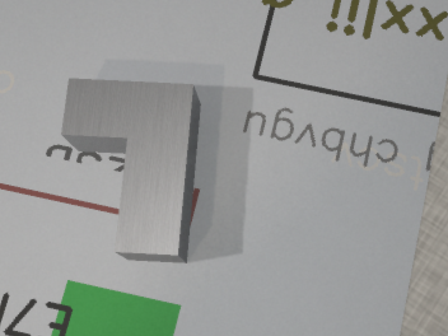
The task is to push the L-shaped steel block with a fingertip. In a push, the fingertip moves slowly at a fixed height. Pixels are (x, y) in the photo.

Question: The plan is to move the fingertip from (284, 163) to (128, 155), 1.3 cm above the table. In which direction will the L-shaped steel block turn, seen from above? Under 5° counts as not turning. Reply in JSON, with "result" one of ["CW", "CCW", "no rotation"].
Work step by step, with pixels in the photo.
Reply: In the photo, it goes mostly left.
The center of mass is at (145, 157).
The push's line passes through the center of mass.
Pushing left, through the center of mass, slides it with almost no turn.
Answer: {"result": "no rotation"}
